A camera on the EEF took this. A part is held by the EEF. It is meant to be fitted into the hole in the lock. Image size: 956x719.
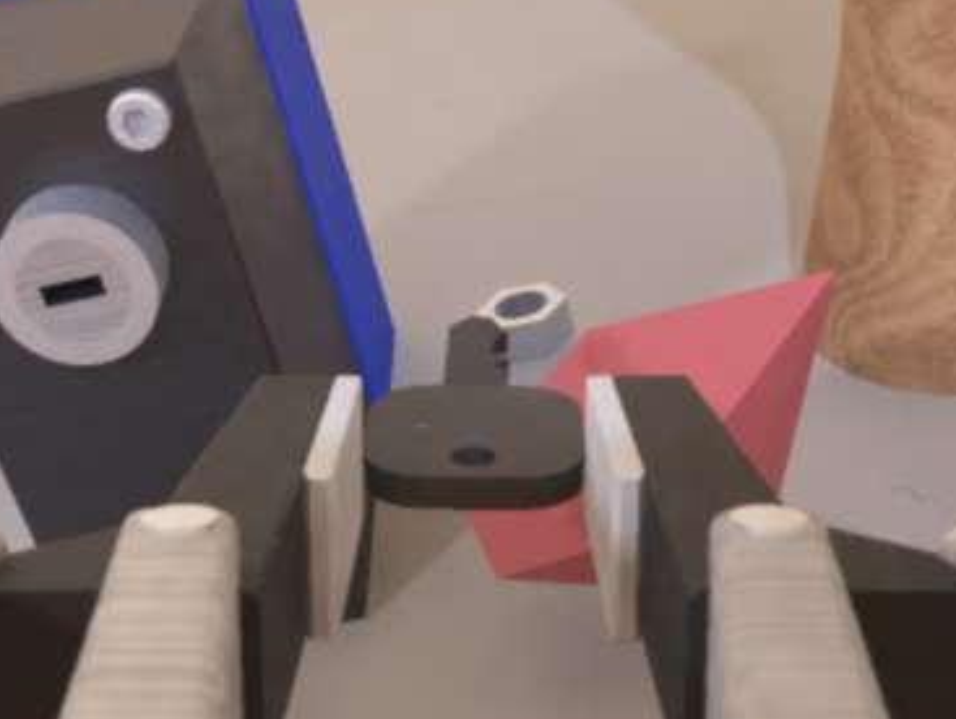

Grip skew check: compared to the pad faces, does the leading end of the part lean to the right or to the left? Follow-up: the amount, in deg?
1° right
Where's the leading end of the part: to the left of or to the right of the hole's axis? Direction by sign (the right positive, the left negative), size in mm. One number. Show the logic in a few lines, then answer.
Leading end at (481, 325), hole at (72, 290)
Gap along the axis ≈ 4.7 mm
Pushed straight in, it lands at (481, 305)
Its miss has a component of 402.2 px to the right
Scale that way ≈ 9.16 px/mm
Offset = 402.2 / 9.16 = 43.9 mm
So: 43.9
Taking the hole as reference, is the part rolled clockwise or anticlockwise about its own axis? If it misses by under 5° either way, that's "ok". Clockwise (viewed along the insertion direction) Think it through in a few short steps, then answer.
Across its leading end, its midline runs from (471, 325) to (490, 325)
Matched to the hole, that would run from (472, 327) to (490, 323)
So it's rolled about 13° clockwise
So: Clockwise
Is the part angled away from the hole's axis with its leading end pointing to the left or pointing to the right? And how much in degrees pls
3° right
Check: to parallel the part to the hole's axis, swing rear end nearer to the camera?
No
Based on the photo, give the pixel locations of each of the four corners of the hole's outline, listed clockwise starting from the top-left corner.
(37, 287), (99, 273), (107, 294), (46, 307)
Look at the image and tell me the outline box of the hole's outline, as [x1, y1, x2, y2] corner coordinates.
[37, 273, 107, 307]
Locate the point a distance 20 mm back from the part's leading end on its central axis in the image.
(477, 400)
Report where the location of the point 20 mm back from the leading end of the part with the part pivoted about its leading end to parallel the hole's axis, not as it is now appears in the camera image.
(482, 421)
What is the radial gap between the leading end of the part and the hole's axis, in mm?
44.9
